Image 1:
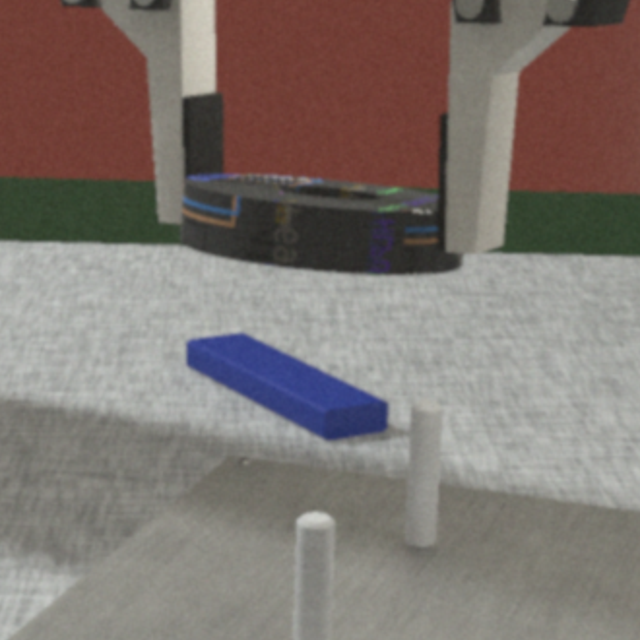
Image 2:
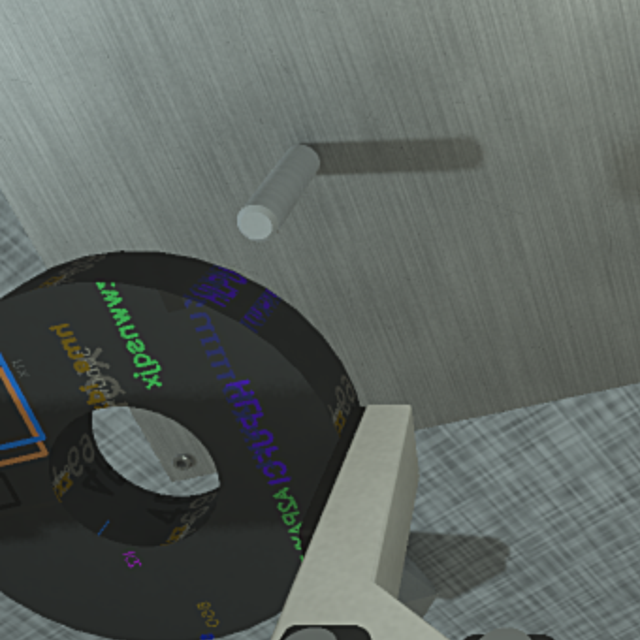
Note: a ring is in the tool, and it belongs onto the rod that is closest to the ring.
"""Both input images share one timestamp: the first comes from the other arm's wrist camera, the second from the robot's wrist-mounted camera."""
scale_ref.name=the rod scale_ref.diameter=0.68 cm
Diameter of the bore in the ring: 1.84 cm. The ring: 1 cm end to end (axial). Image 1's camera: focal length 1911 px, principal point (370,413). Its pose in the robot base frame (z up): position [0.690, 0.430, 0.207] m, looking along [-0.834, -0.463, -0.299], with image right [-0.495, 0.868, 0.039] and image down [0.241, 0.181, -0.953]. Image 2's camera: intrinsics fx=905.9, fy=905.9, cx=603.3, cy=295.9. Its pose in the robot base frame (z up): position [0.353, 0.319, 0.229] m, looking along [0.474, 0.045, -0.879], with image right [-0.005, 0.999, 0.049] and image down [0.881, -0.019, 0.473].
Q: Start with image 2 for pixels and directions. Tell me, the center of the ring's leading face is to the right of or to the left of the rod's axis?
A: Right

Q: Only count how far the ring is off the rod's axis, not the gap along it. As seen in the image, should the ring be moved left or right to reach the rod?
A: Left

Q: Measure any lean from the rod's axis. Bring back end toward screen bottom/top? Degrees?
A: Toward screen bottom, 6°

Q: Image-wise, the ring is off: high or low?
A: Low

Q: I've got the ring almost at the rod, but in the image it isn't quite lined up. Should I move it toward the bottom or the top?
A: top
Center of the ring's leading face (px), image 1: (321,252)
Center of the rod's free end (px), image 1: (316,517)
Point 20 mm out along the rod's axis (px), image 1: (319,410)
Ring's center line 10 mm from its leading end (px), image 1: (326,193)
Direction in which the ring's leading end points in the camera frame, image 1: [-0.09, 0.97, 0.21]
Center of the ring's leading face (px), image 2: (170,432)
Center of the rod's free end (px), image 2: (256,225)
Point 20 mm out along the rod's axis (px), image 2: (217,280)
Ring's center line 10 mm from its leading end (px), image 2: (135,478)
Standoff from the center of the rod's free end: 49.6 mm
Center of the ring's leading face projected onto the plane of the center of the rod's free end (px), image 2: (278,256)
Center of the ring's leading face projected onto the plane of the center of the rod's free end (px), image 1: (312,530)

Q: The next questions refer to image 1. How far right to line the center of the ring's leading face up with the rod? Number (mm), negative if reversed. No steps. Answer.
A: 0.6

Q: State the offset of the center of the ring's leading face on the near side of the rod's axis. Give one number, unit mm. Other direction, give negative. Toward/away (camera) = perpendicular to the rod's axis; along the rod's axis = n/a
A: 6.3

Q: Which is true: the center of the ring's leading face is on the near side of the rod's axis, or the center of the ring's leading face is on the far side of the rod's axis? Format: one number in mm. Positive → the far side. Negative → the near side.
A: -6.3
